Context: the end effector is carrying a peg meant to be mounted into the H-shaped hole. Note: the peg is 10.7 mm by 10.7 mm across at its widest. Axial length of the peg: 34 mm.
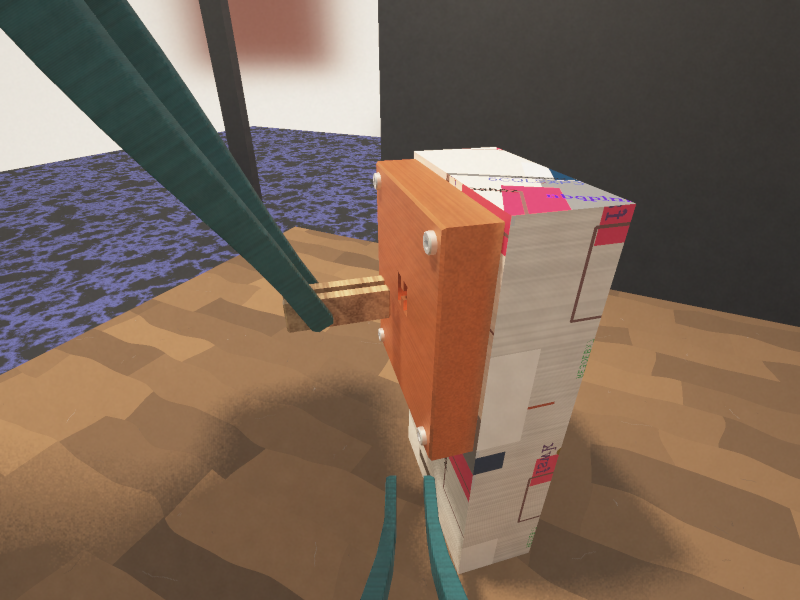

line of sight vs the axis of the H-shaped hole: 76.4 degrees
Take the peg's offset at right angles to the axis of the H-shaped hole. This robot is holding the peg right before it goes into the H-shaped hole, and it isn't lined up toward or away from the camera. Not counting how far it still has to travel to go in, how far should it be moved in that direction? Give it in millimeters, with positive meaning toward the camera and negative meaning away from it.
+10.4 mm
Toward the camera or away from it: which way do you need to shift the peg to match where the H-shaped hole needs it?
Toward
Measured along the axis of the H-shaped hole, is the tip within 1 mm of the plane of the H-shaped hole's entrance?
no
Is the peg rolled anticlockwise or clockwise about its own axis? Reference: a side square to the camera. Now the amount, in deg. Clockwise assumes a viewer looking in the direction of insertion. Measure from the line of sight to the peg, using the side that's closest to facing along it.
31.1 degrees clockwise
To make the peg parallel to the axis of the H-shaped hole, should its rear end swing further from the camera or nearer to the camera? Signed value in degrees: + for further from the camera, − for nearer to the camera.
0.2
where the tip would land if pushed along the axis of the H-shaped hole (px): (395, 295)
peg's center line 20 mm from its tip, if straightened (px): (327, 304)
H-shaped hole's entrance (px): (402, 293)
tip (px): (386, 296)
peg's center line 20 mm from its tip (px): (327, 304)
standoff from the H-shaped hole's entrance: 2.9 mm
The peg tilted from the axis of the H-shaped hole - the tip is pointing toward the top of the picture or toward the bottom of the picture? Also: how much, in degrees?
0.1 degrees up
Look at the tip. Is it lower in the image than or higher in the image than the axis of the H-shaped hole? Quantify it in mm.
0.1 mm lower
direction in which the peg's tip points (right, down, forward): [0.96, -0.14, 0.23]
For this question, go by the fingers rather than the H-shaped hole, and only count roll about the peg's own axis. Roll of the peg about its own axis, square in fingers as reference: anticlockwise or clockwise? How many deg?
2.6 degrees clockwise
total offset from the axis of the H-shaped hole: 10.4 mm
